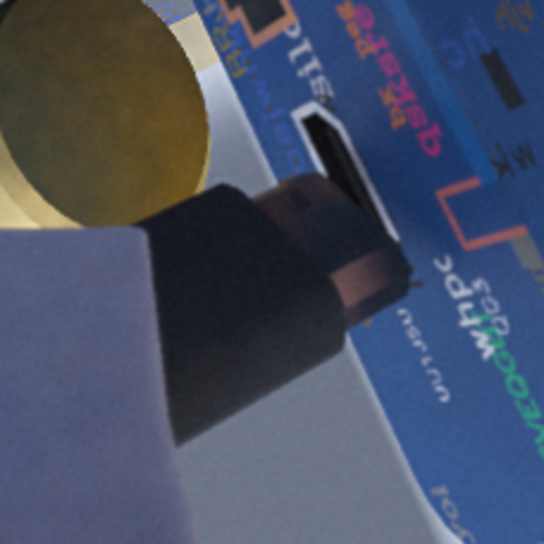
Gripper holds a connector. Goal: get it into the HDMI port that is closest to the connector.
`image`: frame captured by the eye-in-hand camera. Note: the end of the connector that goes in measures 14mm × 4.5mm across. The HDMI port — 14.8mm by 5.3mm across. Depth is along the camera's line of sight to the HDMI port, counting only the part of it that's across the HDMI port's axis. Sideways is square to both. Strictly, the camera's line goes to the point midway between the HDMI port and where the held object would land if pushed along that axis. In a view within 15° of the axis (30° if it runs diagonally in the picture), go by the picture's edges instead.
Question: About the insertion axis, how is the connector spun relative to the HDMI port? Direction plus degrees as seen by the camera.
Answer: CCW 40.4°
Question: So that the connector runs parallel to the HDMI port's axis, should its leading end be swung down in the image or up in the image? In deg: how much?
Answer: 0.0°
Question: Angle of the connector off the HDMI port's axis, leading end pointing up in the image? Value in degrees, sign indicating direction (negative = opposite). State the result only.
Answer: 0.0
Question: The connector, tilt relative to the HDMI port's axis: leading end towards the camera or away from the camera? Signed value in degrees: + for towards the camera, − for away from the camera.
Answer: 0.0
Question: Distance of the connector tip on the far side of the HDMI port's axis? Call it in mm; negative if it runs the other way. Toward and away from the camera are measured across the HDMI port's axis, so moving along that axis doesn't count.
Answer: -2.2
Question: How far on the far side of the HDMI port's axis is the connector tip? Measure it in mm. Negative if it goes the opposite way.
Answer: -2.2
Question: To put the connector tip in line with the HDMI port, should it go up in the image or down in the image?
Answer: Up
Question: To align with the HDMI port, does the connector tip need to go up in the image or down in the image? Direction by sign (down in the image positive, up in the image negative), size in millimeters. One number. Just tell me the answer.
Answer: -2.8
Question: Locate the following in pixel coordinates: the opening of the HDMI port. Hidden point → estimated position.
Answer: [350, 187]
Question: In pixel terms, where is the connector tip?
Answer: [356, 222]
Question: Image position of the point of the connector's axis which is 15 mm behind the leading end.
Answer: [226, 290]
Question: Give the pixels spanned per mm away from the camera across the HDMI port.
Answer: 5.9
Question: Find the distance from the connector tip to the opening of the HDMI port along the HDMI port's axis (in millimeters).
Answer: 2.6
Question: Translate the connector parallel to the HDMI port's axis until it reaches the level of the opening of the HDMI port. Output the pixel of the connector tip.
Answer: [377, 211]
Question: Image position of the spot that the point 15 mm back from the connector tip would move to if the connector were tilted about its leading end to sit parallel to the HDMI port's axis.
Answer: [226, 290]
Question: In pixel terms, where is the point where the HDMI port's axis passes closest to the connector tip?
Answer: [328, 198]
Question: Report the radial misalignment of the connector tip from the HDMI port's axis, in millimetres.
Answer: 3.6
